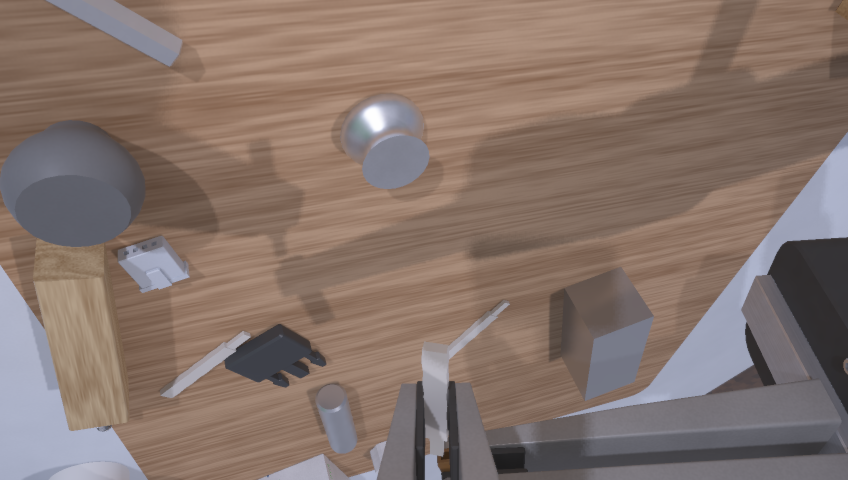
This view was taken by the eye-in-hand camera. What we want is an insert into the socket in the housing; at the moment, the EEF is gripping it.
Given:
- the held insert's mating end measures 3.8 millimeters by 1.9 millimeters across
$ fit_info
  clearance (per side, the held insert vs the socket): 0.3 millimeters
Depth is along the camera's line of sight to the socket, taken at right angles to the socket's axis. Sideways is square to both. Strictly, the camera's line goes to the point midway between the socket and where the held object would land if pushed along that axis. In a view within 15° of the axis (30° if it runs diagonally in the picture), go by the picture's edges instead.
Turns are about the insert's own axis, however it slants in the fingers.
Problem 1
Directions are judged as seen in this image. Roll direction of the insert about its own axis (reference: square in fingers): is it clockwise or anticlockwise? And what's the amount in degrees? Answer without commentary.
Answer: 11.4° clockwise

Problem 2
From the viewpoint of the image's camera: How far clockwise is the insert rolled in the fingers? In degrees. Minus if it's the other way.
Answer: 11.4
